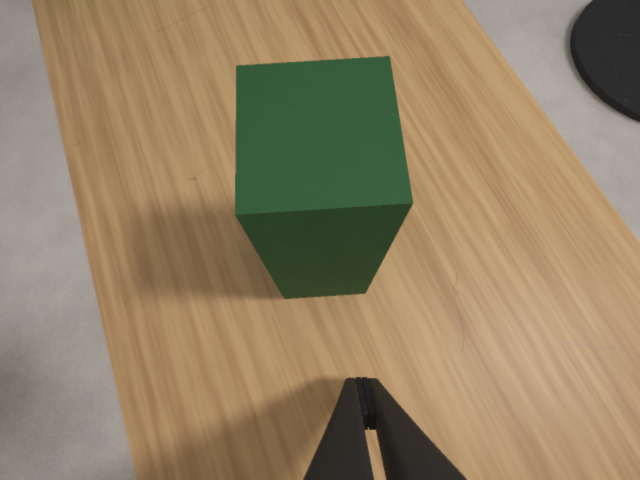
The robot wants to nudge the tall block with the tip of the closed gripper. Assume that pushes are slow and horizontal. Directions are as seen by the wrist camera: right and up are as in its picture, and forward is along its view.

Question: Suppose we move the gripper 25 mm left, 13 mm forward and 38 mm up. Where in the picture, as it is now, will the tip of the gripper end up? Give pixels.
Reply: (290, 270)

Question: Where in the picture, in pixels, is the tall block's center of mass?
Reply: (320, 214)

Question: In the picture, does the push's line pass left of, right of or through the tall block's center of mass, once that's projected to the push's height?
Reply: Left of it

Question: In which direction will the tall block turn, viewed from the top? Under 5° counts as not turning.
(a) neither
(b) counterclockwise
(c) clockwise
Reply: c

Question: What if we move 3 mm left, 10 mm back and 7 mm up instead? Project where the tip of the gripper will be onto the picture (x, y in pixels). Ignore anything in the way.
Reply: (354, 373)

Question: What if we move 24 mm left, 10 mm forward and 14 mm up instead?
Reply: (294, 335)
